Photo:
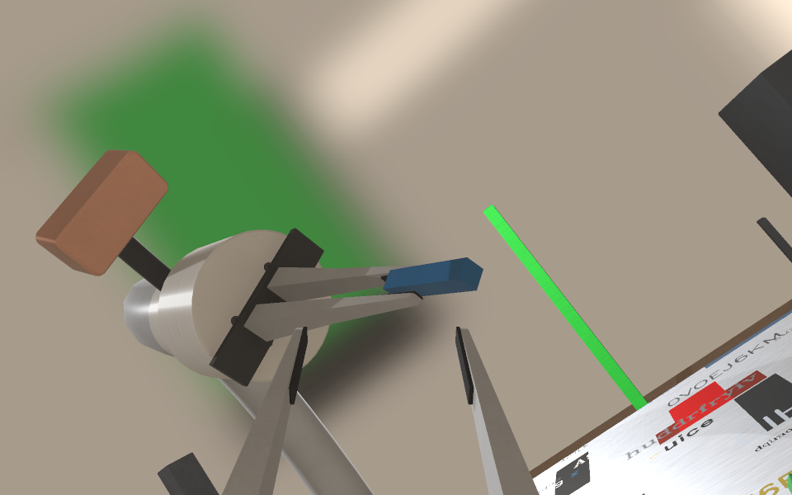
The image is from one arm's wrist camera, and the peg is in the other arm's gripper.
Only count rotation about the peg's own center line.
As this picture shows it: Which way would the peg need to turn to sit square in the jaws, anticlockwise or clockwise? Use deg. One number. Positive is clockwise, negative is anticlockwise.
6
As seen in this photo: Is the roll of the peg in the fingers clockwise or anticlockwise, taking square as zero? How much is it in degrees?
6° anticlockwise
